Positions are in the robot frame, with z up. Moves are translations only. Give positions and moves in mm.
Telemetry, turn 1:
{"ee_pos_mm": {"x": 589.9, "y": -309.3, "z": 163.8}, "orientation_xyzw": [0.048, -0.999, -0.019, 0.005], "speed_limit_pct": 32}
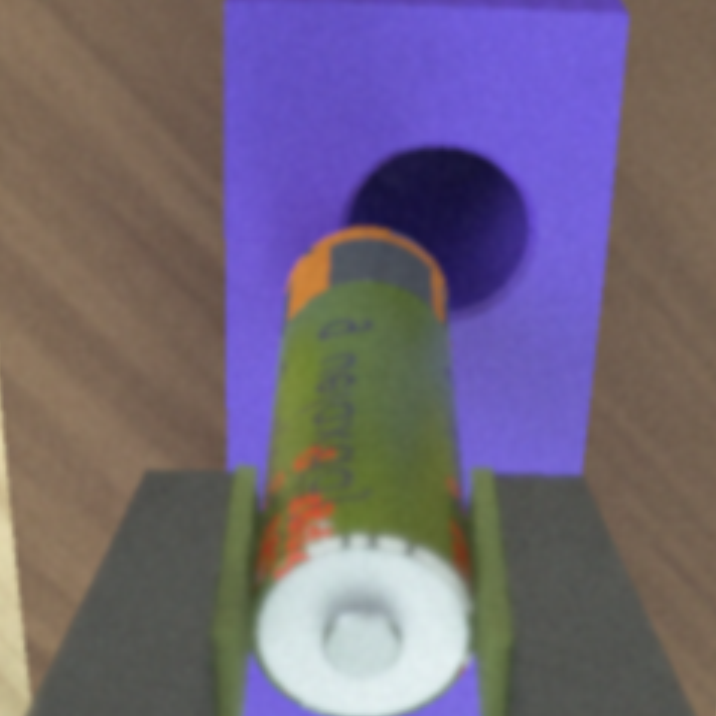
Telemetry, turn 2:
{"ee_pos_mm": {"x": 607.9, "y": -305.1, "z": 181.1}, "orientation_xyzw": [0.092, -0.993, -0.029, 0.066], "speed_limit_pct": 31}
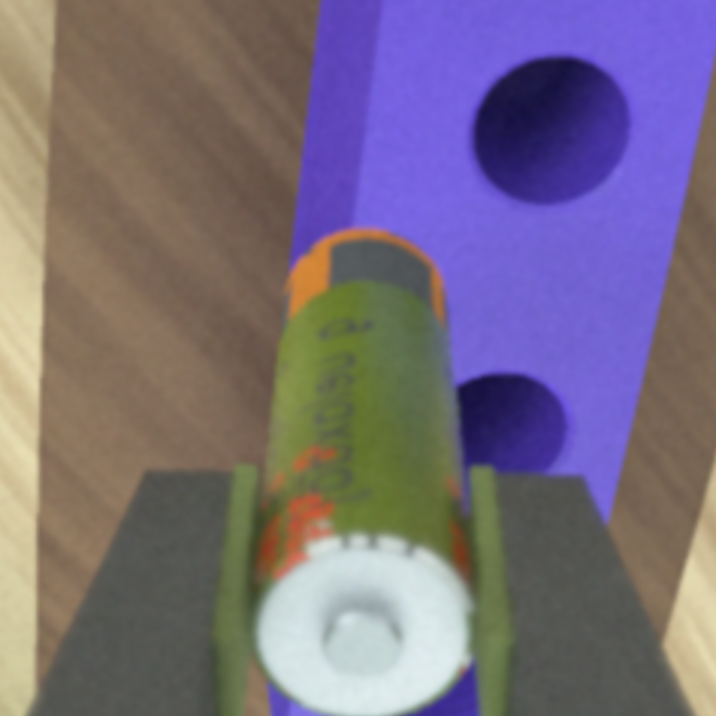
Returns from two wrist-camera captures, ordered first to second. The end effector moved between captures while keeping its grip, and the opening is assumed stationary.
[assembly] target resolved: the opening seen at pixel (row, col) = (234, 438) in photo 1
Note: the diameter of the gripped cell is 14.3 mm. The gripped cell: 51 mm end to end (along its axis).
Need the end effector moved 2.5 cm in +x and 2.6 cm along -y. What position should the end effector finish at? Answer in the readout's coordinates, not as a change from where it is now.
{"x": 632.9, "y": -331.1, "z": 181.1}

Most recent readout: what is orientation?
[0.092, -0.993, -0.029, 0.066]
